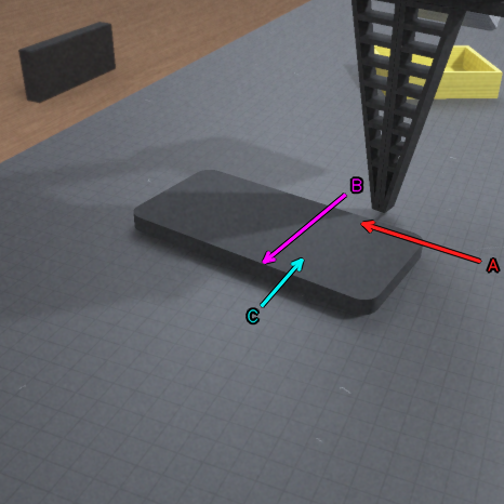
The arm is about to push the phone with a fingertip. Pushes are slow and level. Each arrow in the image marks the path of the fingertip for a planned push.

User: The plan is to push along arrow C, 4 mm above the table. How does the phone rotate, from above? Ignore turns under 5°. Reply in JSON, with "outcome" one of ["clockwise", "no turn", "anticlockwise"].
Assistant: {"outcome": "anticlockwise"}
